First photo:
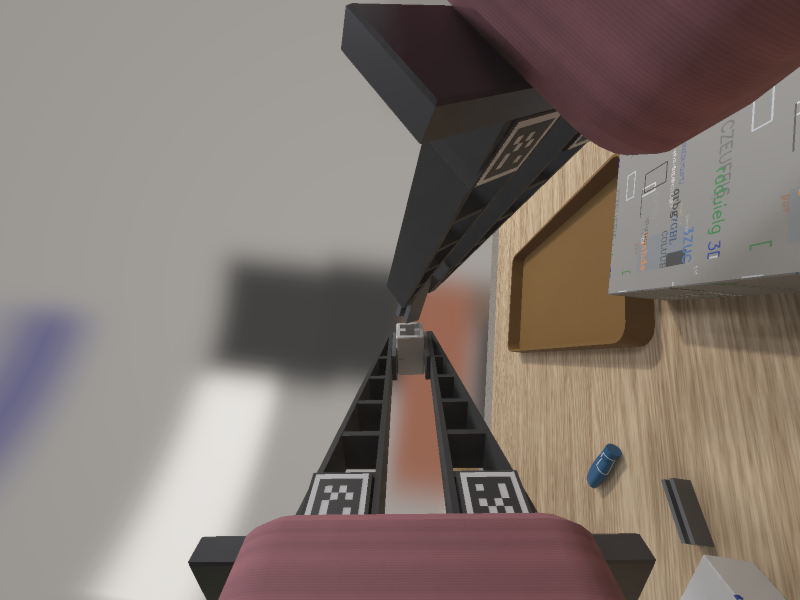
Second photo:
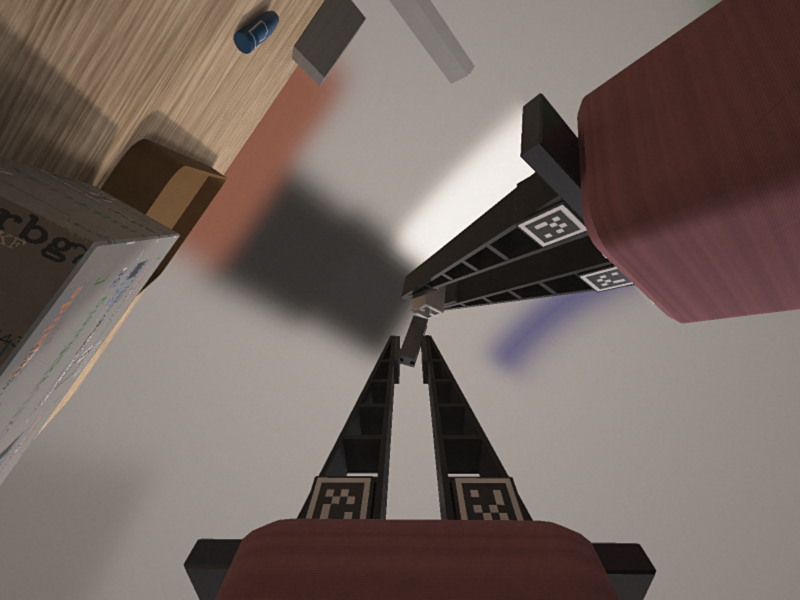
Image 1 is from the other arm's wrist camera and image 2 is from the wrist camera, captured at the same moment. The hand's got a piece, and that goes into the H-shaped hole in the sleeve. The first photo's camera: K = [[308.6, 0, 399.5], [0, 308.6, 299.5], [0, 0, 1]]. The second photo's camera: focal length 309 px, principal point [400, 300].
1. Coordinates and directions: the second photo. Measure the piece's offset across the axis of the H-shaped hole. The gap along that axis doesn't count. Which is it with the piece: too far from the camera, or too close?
Too far from the camera, 6.1 mm.

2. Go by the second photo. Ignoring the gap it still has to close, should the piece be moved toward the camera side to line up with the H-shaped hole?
Yes

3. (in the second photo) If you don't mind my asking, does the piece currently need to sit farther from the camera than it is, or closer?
closer

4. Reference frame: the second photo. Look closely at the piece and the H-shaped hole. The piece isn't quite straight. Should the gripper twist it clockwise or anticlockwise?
clockwise

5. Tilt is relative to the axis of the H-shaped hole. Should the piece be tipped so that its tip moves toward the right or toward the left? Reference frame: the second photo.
Its tip should move toward the left.

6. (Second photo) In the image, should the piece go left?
No

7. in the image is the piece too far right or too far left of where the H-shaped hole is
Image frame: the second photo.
too far left

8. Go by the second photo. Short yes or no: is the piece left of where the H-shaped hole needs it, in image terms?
Yes

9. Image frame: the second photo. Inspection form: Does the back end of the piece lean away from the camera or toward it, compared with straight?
The back end leans 13° toward the camera.
